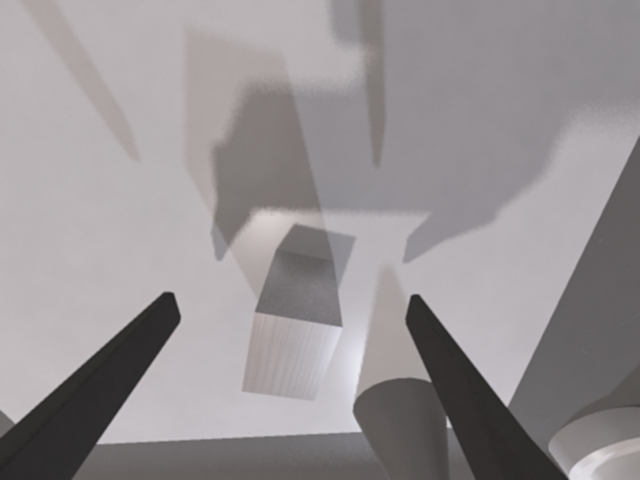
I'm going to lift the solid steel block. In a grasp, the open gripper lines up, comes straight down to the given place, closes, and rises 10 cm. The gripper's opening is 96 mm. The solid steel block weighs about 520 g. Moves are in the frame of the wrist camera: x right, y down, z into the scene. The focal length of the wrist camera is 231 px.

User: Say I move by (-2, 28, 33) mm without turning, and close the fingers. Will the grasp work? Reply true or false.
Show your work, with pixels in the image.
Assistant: Open fingertips: (210, 338) and (381, 339)
Their height above the table: 15 mm
Way in: clear.
The fingers overlap it by 32 mm from their tips.
Width at the pads: 32 mm
Once gripped, the pads press on it head-on.
Weight: about 520 g
Center of mass: (293, 318), 21 mm horizontally from the middle of where it's gripped
The pads can hold that.
Answer: true

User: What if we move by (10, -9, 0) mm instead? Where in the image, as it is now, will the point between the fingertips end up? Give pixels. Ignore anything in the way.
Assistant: (317, 284)

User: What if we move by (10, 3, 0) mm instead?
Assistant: (317, 313)

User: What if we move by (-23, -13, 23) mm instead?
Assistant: (254, 268)

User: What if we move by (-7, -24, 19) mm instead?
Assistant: (284, 247)

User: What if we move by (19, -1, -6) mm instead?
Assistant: (341, 309)

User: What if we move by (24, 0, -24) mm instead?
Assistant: (361, 327)
